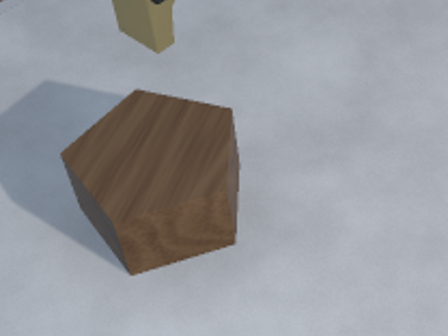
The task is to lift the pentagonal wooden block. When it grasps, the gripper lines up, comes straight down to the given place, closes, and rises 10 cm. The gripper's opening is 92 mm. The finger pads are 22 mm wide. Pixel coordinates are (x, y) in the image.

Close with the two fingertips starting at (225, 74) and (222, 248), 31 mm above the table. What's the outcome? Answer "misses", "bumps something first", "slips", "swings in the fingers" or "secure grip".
secure grip
